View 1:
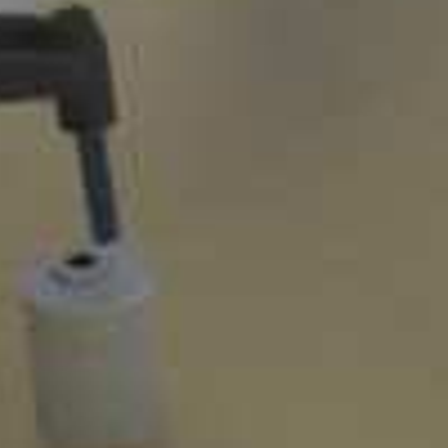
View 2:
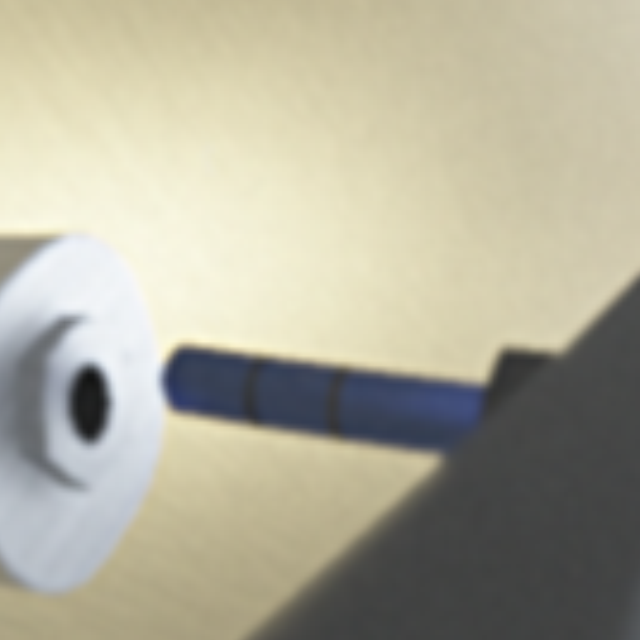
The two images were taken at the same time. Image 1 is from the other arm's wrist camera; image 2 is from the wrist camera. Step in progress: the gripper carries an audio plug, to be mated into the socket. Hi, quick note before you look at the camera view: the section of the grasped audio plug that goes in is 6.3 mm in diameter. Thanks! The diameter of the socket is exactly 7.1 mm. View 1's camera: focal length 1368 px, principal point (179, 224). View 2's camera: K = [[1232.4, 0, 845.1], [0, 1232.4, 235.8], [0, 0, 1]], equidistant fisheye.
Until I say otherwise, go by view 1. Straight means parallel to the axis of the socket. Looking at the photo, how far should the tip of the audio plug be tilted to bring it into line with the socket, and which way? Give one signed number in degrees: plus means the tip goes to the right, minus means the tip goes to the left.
-3°
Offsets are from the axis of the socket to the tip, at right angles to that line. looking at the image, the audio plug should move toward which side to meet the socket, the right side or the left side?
the left side
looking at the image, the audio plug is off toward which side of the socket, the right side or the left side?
the right side
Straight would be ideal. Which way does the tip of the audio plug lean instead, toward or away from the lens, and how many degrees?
Away from the lens, 4°
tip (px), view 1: (106, 240)
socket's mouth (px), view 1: (81, 261)
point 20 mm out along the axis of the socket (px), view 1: (73, 180)
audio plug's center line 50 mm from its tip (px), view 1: (74, 33)
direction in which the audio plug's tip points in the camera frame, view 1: [0.10, 0.84, 0.54]
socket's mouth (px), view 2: (90, 403)
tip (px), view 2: (171, 376)
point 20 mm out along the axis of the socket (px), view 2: (300, 415)
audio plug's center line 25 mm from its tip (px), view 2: (440, 416)
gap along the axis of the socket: 5 mm
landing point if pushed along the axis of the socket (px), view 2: (125, 374)
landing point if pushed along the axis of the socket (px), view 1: (108, 259)
